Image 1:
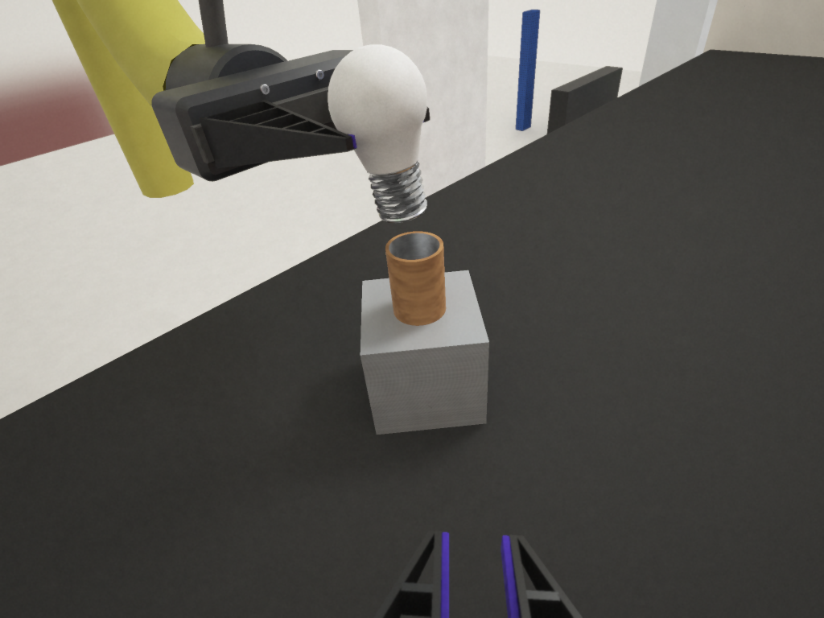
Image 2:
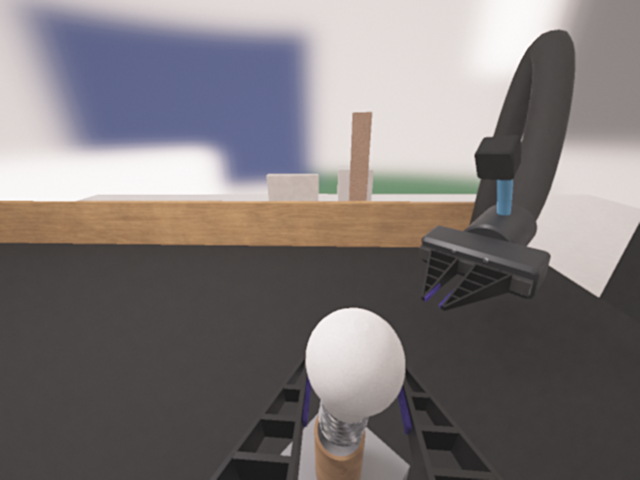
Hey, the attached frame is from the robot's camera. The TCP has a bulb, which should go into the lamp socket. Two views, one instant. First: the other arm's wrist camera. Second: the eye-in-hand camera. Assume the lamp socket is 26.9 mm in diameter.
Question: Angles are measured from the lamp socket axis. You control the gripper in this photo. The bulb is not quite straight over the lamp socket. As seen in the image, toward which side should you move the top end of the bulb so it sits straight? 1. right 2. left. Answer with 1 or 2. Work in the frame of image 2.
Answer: 2

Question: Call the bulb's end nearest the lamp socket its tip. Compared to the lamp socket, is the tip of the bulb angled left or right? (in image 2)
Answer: Left.

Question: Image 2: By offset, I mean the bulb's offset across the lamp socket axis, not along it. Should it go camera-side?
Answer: No.

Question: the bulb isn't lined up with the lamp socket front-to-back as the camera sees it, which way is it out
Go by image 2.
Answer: forward, toward the camera

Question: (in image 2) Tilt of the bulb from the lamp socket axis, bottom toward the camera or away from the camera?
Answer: Away

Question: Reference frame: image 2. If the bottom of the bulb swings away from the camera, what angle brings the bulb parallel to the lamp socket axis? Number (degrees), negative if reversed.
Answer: -5
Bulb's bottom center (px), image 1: (403, 211)
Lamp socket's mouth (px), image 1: (414, 245)
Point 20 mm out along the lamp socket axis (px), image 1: (411, 211)
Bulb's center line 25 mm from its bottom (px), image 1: (392, 164)
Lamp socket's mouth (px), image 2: (339, 429)
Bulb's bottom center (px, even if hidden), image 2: (341, 420)
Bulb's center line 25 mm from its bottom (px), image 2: (346, 394)
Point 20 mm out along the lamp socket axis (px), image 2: (340, 408)
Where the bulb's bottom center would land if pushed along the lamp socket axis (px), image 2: (340, 440)
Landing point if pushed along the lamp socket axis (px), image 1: (406, 242)
